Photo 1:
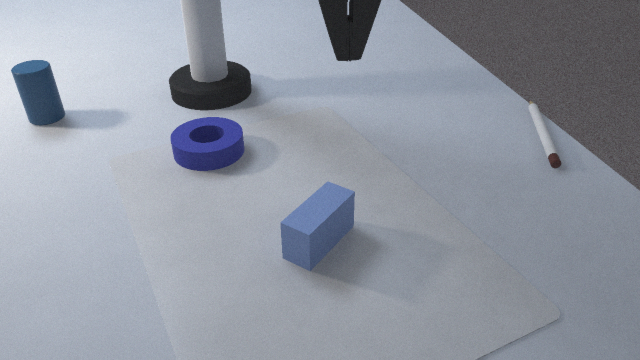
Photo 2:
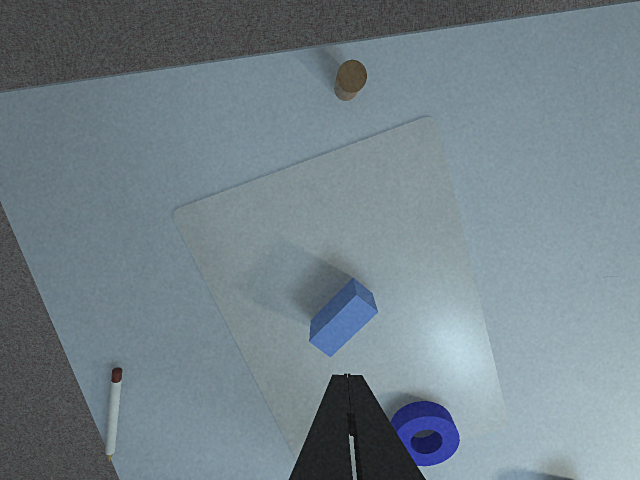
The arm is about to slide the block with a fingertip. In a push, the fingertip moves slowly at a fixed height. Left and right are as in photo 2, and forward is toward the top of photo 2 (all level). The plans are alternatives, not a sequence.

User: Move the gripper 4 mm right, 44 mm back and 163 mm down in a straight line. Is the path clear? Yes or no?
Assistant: No

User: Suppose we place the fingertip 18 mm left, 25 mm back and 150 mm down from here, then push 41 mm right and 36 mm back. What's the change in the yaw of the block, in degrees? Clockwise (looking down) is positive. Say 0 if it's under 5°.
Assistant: 49

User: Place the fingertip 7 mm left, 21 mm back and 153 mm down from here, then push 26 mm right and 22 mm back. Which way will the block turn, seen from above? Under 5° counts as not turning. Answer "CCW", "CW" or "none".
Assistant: CW

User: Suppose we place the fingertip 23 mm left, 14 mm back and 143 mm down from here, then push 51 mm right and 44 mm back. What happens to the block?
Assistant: It slides, and turns clockwise by about 45° (seen from above).

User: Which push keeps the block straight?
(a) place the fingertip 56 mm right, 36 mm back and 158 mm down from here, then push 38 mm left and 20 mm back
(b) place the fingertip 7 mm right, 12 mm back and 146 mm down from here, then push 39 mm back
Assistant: (a)
